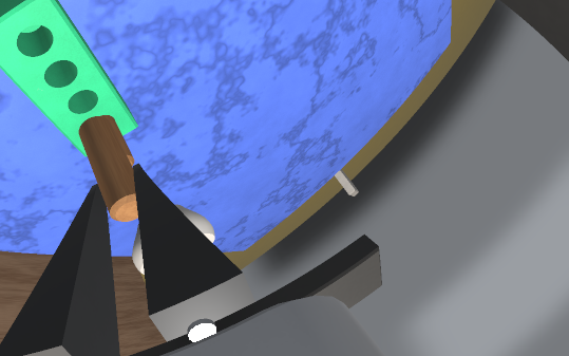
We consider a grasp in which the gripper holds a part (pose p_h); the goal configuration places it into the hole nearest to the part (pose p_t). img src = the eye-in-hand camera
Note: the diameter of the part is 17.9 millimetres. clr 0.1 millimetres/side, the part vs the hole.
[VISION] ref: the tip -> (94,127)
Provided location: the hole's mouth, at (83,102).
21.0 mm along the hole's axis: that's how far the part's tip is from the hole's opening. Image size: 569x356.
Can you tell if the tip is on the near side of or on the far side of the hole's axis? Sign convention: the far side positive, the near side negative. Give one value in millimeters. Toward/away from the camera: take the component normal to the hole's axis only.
-0.1
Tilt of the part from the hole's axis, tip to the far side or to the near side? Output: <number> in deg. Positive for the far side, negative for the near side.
+8
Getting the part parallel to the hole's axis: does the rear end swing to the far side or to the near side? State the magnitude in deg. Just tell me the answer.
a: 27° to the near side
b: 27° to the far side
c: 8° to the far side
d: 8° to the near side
c
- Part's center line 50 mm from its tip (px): (124,195)
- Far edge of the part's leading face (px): (97,136)
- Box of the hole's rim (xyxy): [68, 89, 98, 113]
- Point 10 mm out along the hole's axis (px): (88,113)
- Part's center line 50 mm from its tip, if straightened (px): (127,203)
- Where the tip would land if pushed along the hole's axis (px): (83,102)
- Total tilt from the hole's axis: 8°
